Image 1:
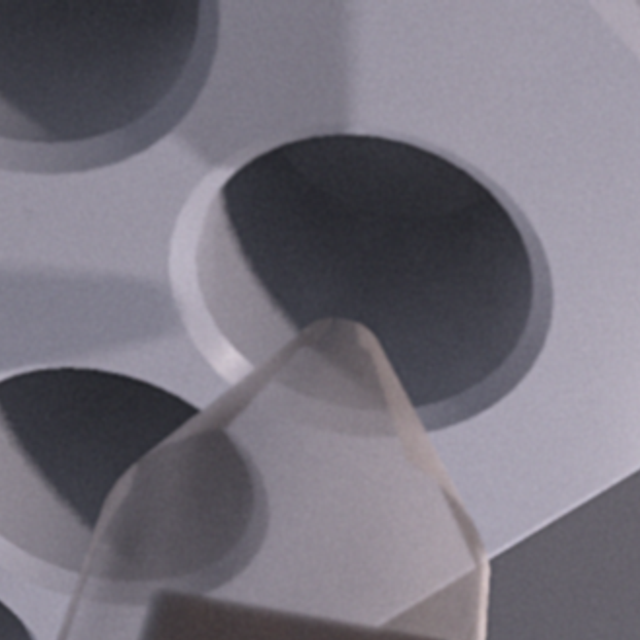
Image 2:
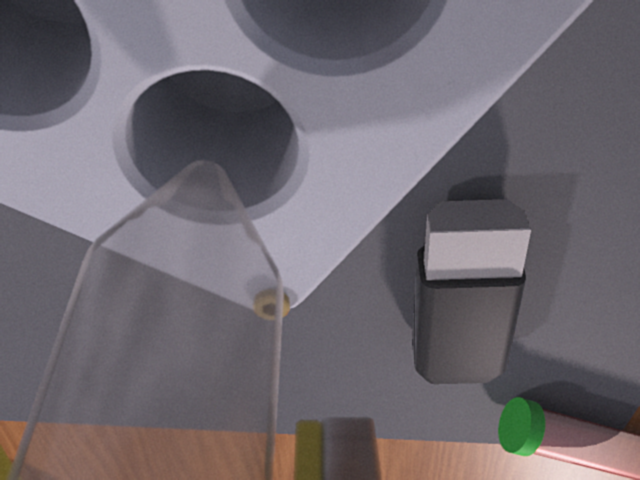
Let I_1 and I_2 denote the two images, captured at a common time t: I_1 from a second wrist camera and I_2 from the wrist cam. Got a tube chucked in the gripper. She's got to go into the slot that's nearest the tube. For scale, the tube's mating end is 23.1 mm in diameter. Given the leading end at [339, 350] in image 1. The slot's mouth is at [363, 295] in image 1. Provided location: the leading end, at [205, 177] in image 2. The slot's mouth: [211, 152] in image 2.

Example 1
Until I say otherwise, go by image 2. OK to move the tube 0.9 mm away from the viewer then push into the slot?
Yes. It's already straight, so go ahead.
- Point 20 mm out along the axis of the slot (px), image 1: [327, 483]
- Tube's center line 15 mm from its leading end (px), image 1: [309, 501]
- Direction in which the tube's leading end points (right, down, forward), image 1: [0.00, -0.69, 0.72]
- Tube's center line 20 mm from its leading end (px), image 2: [184, 284]
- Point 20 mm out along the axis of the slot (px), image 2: [193, 248]
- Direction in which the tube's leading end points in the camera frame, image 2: [0.00, -0.69, 0.72]
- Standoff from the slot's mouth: 6.9 mm
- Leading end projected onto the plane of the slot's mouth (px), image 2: [211, 147]
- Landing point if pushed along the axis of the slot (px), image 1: [351, 292]
